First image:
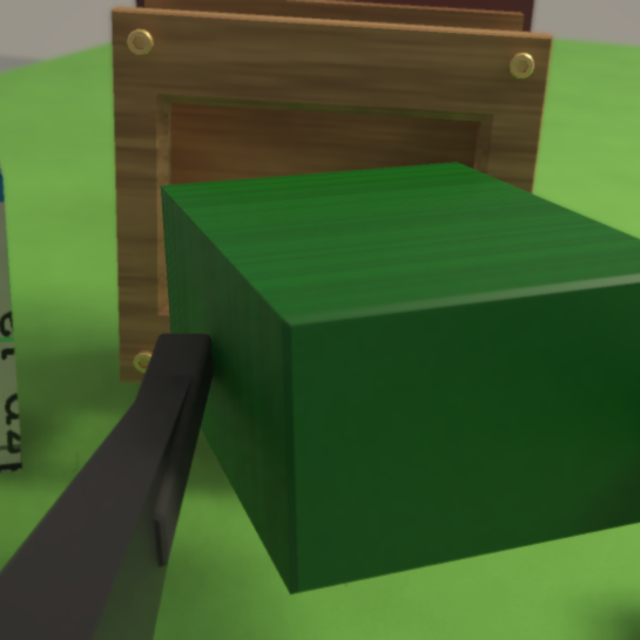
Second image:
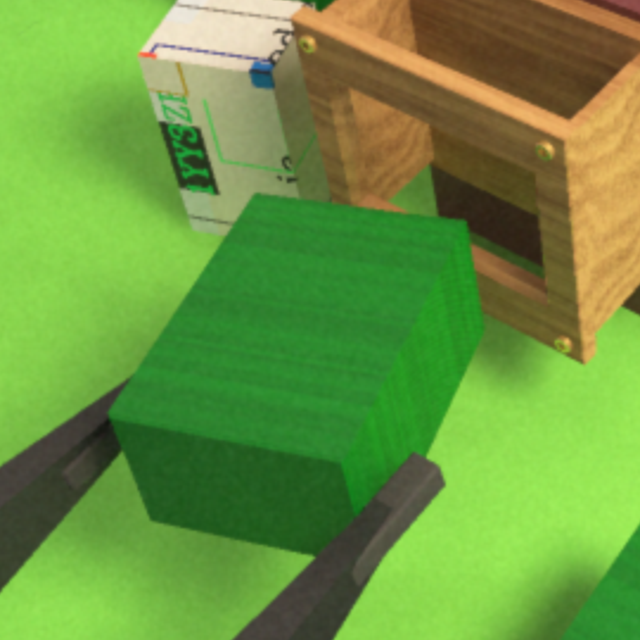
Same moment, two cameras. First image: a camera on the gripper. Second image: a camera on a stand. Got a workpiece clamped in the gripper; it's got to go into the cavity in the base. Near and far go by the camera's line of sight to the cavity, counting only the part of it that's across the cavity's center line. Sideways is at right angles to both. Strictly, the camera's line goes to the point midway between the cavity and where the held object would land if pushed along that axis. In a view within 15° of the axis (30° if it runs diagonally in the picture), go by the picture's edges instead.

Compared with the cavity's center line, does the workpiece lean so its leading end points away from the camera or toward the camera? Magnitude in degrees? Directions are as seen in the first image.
Away, 5°

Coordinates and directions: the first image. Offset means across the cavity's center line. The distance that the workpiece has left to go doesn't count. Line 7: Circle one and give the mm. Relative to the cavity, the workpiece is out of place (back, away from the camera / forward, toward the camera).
Back, away from the camera, 1.9 mm

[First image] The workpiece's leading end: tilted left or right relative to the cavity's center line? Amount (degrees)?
Left, 19°

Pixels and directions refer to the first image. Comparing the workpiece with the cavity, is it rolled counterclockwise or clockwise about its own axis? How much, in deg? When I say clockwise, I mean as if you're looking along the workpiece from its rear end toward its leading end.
Counterclockwise, 3°

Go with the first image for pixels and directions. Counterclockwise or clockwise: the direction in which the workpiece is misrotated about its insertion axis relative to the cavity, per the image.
counterclockwise
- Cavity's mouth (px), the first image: (319, 218)
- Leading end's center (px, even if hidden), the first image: (315, 268)
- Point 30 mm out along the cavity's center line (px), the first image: (315, 267)
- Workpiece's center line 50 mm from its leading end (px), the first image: (428, 364)
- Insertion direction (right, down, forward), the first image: [0.00, -0.39, 0.92]
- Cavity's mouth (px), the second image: (436, 191)
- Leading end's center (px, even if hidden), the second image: (371, 259)
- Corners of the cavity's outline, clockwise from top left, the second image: (331, 85), (528, 176), (541, 298), (357, 205)
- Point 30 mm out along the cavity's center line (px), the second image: (356, 267)
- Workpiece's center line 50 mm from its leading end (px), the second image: (285, 413)
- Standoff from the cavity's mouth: 24.8 mm
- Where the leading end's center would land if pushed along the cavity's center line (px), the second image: (437, 197)
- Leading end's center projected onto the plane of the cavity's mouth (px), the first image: (318, 227)

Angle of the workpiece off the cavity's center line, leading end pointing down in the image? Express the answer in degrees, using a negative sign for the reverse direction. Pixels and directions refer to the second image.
-13

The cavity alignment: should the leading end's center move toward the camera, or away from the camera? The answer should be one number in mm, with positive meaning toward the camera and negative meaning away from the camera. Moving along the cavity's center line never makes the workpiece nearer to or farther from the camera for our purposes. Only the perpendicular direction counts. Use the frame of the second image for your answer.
1.5
